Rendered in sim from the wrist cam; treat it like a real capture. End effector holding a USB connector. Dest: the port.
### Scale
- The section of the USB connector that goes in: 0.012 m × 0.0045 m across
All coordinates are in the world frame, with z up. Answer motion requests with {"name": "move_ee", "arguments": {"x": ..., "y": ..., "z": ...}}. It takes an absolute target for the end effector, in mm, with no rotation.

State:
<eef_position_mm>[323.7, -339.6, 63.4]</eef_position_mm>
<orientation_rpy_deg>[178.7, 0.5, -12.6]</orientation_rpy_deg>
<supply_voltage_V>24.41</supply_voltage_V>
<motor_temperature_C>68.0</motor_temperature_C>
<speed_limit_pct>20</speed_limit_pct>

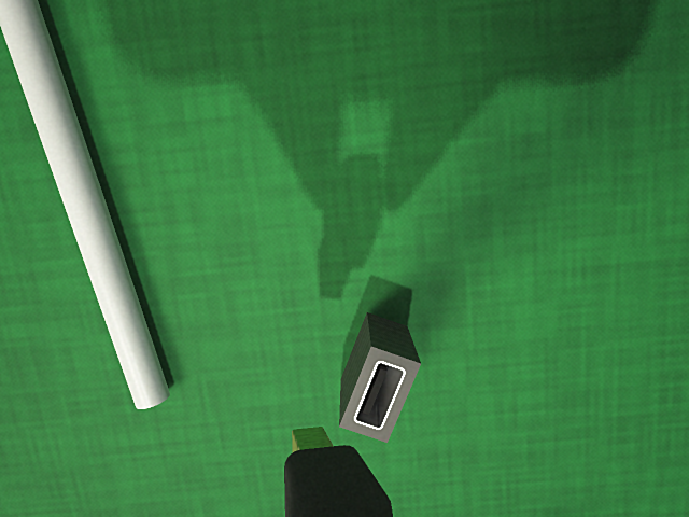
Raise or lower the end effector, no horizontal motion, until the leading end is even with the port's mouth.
{"name": "move_ee", "arguments": {"x": 323.7, "y": -339.6, "z": 42.1}}
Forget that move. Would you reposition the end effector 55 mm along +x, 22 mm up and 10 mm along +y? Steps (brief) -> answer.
Now at [323.7, -339.6, 63.4]
Move by [55.0, 10.0, 22.0]
x: 323.7 + 55.0 = 378.7
y: -339.6 + 10.0 = -329.6
z: 63.4 + 22.0 = 85.4
=> {"name": "move_ee", "arguments": {"x": 378.7, "y": -329.6, "z": 85.4}}
